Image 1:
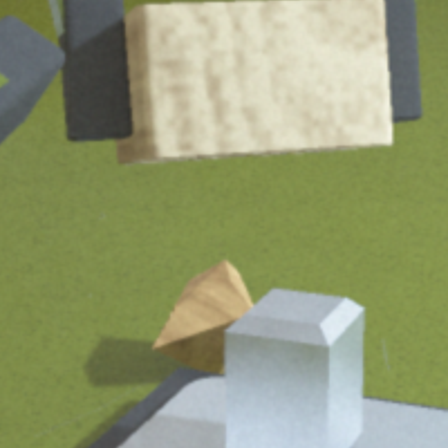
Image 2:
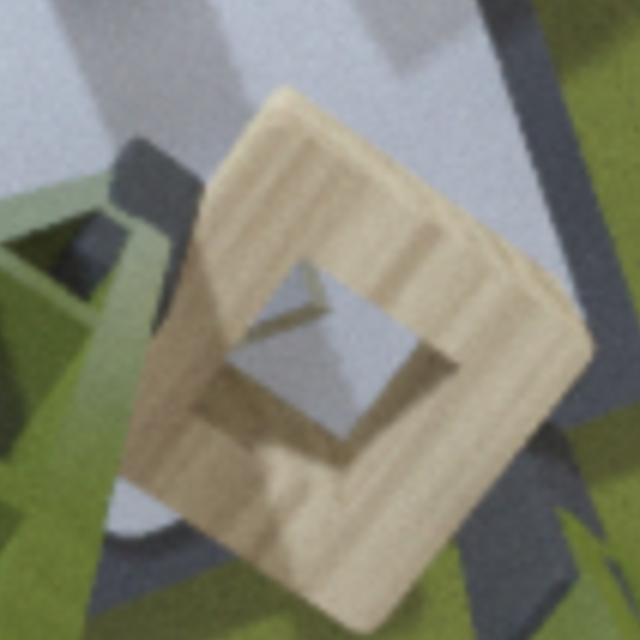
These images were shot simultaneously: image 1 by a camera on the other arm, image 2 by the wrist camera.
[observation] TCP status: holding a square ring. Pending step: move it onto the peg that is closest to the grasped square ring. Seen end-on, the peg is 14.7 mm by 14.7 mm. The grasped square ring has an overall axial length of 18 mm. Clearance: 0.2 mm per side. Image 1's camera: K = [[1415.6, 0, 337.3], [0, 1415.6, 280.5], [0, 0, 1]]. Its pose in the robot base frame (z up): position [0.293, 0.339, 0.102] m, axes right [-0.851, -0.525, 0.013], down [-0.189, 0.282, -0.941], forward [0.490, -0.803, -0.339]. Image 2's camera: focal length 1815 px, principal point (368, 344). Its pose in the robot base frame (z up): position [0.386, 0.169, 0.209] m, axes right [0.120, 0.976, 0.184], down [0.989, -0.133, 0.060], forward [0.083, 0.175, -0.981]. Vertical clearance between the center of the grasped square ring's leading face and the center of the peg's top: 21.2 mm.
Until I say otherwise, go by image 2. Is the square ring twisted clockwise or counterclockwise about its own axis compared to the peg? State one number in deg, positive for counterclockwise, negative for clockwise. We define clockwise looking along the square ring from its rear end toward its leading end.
35
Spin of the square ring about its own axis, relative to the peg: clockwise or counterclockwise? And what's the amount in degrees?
35 deg counterclockwise
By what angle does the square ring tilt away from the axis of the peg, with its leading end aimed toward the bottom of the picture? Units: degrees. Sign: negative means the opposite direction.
-13
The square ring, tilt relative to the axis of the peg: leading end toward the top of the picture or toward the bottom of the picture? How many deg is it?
13 deg up
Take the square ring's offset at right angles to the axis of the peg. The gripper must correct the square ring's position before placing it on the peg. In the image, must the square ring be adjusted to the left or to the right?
To the left
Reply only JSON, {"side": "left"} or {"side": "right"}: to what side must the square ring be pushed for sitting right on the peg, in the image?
{"side": "left"}
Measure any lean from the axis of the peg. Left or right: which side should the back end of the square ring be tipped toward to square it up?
Right
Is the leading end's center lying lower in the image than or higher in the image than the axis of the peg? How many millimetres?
4.3 mm lower
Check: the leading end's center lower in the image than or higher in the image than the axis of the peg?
lower
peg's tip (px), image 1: (296, 306)
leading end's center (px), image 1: (248, 155)
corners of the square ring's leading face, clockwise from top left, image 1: (116, 165), (149, 160), (396, 144), (328, 151)
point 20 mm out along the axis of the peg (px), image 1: (296, 163)
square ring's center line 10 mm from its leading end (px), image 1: (242, 78)
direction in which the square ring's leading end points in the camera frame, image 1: [0.07, 0.99, 0.08]
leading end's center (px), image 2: (323, 324)
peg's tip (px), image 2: (242, 269)
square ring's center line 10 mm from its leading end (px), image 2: (324, 358)
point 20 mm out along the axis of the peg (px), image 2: (268, 274)
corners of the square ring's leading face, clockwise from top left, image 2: (282, 79), (569, 285), (362, 551), (79, 363)
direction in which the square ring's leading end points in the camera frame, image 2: [-0.03, -0.28, 0.96]
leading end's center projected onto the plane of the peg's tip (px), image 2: (289, 313)
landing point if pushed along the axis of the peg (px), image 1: (249, 307)
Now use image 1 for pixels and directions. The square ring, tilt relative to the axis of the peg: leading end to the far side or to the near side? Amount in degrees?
15 deg to the near side
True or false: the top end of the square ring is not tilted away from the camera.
False
